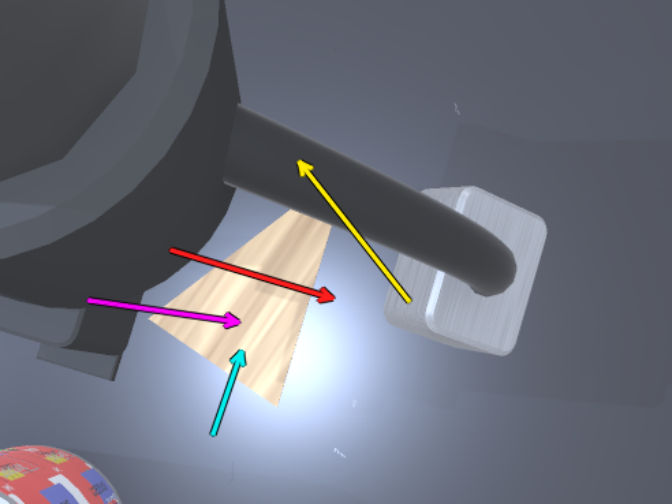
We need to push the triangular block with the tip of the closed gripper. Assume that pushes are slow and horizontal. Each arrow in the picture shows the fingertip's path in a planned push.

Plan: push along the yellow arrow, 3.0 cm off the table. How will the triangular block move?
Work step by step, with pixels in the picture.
The push goes from [408, 300] to [300, 162].
In the picture, it goes mostly up.
The center of mass is at [260, 300].
The push's line passes right of the center of mass.
Pushing up, right of the center of mass, turns it counterclockwise.
Answer: It slides, and turns counterclockwise by about 25° (seen from above).
